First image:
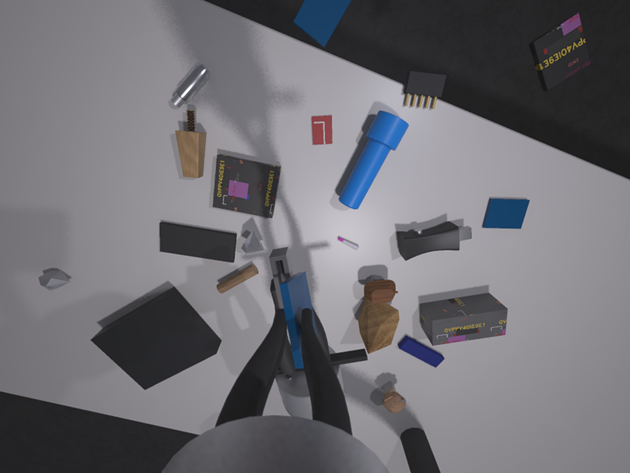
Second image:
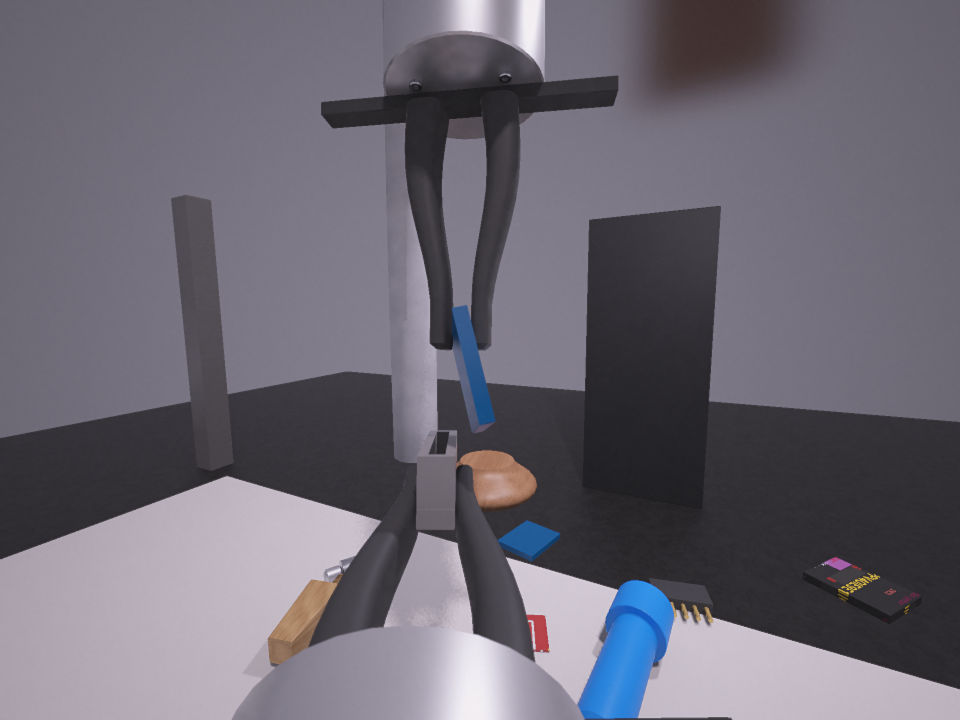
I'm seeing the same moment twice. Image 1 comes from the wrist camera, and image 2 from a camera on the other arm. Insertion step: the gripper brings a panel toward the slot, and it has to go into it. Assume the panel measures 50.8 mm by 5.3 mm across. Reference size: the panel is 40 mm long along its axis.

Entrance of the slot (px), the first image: (285, 293)
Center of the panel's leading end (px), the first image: (308, 306)
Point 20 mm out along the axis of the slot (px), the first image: (282, 305)
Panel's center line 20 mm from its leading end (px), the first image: (300, 315)
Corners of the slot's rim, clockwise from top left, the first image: (274, 261), (282, 259), (295, 323), (287, 324)
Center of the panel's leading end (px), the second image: (482, 428)
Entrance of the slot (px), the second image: (440, 441)
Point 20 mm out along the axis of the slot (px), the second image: (441, 390)
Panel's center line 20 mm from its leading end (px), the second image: (469, 377)
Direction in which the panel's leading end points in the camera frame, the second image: [0.23, 0.95, -0.21]
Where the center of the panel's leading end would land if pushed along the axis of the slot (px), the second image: (481, 446)
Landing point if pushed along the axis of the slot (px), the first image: (308, 302)

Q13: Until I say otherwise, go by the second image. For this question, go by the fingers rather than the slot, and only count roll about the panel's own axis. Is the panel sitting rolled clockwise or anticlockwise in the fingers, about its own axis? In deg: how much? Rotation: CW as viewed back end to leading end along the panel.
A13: 11° anticlockwise

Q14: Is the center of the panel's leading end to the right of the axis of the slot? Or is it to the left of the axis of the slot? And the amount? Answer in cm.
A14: 1.60 cm right

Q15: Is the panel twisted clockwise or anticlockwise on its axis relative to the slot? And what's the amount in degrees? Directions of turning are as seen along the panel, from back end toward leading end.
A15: 2° anticlockwise

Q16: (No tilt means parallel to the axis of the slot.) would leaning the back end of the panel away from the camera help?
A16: no

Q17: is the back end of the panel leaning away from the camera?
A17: yes

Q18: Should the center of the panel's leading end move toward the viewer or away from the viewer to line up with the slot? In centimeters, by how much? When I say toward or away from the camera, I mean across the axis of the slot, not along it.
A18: 1.02 cm away

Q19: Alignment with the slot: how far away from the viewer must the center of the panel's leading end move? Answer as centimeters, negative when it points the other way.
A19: 1.02

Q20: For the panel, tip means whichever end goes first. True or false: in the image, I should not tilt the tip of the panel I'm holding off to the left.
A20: False

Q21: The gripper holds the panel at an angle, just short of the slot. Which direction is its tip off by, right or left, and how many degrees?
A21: Right, 13 degrees

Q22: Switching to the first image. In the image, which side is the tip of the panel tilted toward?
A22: Right
